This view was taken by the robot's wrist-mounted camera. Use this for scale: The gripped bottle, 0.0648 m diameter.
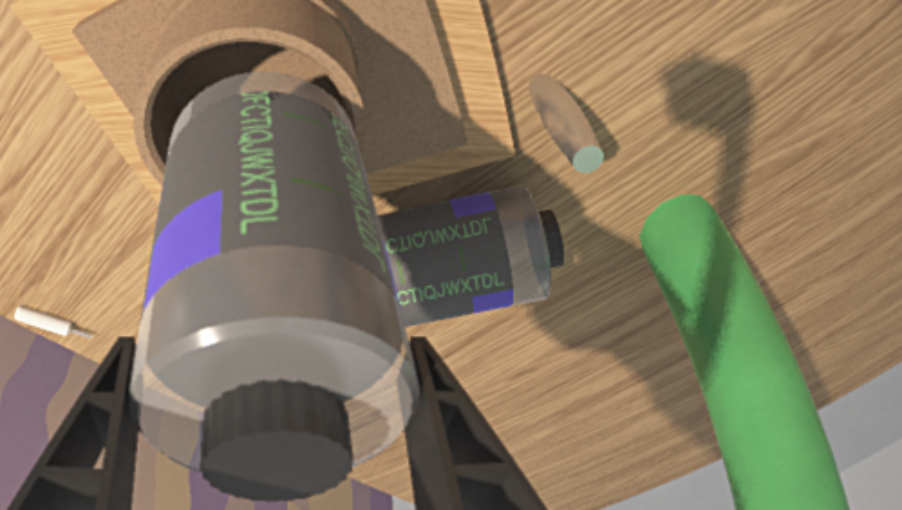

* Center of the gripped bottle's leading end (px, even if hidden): (263, 153)
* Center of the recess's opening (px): (248, 134)
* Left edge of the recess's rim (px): (149, 129)
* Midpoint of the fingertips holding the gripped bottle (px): (272, 359)
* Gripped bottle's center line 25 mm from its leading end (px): (265, 194)
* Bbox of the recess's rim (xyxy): [149, 44, 349, 209]
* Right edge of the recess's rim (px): (348, 142)
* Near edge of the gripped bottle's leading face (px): (268, 75)
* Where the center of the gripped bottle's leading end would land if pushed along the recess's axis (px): (263, 146)
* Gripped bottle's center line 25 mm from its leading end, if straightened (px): (261, 197)
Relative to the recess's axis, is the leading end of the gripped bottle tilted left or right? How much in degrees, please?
3° left
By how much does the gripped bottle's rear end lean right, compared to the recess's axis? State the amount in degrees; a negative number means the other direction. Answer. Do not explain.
3
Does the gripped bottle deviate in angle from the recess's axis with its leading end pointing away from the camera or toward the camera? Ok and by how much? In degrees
3° away
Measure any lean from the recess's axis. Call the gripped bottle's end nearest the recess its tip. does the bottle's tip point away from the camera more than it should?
yes
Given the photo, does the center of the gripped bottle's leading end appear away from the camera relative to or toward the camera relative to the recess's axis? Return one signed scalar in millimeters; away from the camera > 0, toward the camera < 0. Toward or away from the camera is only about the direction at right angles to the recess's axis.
5
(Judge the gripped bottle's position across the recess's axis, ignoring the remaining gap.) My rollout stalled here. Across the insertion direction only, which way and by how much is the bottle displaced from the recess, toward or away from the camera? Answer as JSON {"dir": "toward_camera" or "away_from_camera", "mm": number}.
{"dir": "away_from_camera", "mm": 5}
